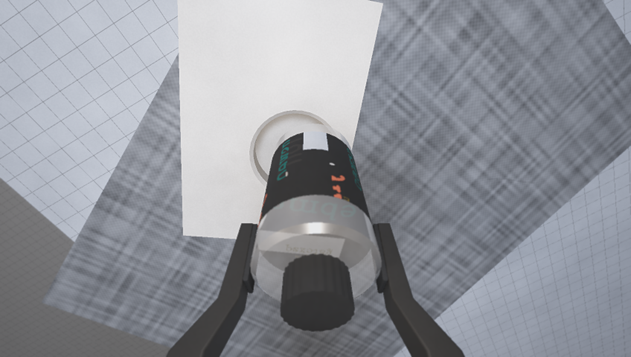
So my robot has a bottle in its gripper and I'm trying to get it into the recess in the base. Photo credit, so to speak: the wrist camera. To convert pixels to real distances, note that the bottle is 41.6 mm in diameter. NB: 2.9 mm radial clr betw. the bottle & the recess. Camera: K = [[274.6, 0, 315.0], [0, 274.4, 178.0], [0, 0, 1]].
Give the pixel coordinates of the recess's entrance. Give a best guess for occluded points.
(295, 156)

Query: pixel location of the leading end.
(312, 158)

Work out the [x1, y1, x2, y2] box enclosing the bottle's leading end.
[277, 125, 347, 187]

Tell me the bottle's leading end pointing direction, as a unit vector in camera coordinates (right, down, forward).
[-0.02, -0.57, 0.82]

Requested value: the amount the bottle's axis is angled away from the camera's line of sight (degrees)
30

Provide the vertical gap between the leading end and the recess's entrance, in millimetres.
10.6

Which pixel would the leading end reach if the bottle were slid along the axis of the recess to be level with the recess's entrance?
(310, 152)

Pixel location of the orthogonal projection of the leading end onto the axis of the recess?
(296, 162)

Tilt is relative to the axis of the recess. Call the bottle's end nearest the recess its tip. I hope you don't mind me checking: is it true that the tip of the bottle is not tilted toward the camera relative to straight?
No

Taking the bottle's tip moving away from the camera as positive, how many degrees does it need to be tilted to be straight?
11°

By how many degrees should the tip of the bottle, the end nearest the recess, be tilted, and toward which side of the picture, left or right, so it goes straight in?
7° to the left

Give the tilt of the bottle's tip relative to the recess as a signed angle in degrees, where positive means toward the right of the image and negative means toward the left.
+7°

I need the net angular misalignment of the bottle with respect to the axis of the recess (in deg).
13
